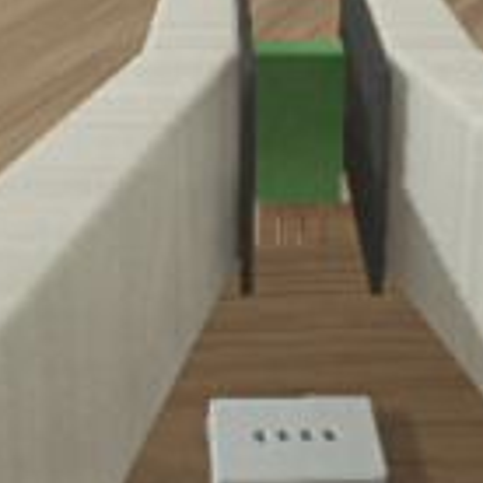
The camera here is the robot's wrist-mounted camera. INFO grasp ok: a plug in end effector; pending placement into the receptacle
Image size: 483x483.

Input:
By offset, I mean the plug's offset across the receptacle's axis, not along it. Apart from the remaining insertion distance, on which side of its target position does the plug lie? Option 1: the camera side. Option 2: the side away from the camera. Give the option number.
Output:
2

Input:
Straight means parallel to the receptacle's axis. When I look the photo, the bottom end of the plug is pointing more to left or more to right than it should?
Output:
right

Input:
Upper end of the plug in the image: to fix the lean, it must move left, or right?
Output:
right

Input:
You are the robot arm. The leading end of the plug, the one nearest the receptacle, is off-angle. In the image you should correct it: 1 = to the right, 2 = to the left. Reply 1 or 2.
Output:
2

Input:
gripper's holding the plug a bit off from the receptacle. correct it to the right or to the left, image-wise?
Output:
to the right

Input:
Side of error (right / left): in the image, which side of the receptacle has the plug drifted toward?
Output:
Left

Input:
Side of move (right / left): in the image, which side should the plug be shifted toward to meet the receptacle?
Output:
Right

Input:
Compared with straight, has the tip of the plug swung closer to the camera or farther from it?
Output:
closer

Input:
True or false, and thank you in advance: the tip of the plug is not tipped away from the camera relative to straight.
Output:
True
